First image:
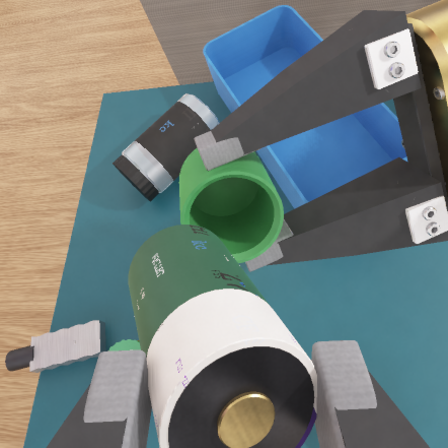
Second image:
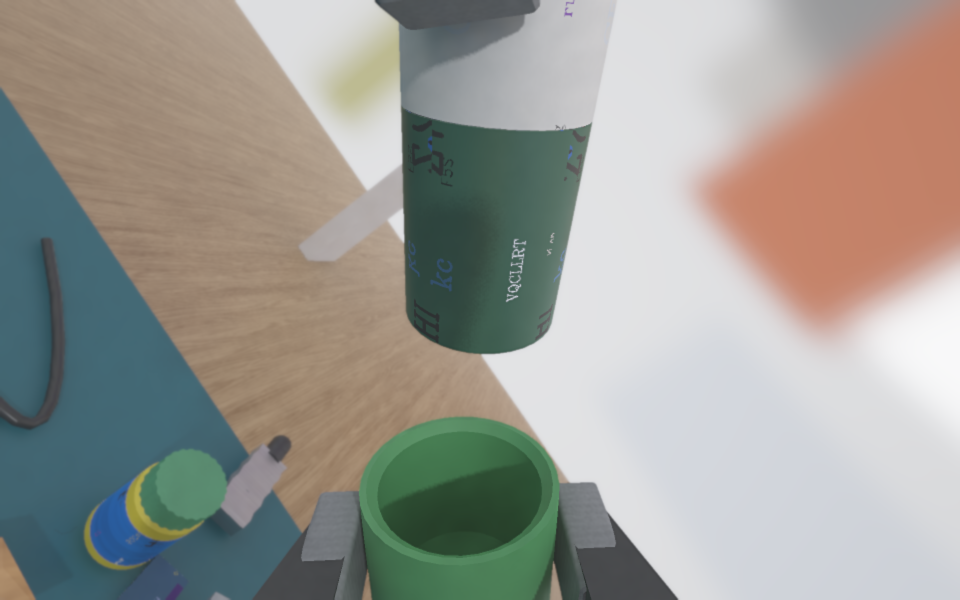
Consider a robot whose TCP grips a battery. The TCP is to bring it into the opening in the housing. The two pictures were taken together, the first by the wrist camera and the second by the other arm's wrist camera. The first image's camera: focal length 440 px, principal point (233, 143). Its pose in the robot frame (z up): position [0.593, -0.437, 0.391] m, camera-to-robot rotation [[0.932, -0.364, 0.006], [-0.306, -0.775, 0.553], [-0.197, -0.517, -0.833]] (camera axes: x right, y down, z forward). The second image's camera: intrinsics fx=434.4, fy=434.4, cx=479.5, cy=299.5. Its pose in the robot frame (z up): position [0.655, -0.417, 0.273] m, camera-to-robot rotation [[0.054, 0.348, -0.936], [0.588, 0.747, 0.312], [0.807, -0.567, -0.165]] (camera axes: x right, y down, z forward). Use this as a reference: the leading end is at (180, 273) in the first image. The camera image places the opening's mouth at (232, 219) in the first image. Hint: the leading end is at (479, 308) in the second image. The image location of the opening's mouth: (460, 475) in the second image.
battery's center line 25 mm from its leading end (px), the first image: (199, 315)
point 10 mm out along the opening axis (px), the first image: (236, 232)
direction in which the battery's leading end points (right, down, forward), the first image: [-0.31, -0.18, 0.93]
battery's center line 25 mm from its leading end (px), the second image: (488, 202)
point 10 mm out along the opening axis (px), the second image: (459, 434)
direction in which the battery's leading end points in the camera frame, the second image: [-0.07, 0.84, 0.54]
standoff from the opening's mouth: 28.7 mm
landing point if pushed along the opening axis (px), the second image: (479, 415)
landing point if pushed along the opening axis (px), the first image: (179, 228)
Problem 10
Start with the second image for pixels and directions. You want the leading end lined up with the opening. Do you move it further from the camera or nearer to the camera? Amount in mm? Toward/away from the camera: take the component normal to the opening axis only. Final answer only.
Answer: 20.4 mm nearer
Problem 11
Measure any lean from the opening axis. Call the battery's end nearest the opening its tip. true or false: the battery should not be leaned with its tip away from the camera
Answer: true
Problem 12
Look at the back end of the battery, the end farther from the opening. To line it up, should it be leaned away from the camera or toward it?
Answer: Away
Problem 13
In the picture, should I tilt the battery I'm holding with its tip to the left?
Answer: No
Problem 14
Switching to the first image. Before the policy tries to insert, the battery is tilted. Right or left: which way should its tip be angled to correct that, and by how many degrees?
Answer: Right, 11.7 degrees
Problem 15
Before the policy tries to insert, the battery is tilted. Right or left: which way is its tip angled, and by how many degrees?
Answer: Left, 11.7 degrees
